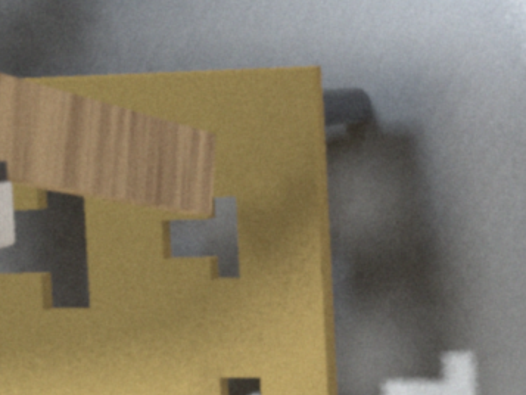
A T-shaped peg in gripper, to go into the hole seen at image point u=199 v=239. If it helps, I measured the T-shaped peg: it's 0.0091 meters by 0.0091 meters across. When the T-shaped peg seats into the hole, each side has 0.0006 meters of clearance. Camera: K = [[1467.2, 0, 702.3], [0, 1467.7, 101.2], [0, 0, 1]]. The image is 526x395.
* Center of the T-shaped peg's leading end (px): (177, 175)
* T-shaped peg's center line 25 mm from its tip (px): (35, 143)
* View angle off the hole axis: 31°
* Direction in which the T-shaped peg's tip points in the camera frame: [0.21, 0.17, 0.96]
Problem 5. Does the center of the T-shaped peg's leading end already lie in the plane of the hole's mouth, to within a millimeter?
No
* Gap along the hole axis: 1.54 cm
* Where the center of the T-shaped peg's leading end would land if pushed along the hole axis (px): (245, 164)
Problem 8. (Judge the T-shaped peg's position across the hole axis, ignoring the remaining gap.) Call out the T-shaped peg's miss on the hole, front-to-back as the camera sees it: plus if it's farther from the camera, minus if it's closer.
-8.2 mm
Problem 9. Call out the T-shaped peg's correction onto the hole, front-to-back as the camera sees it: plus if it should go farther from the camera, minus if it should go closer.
+8.2 mm
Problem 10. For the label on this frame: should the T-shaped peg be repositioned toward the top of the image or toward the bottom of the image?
Bottom
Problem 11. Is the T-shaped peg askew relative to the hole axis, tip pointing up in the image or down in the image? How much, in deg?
Down, 12°
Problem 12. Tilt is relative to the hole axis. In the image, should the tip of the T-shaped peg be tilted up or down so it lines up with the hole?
up
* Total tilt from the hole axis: 12°
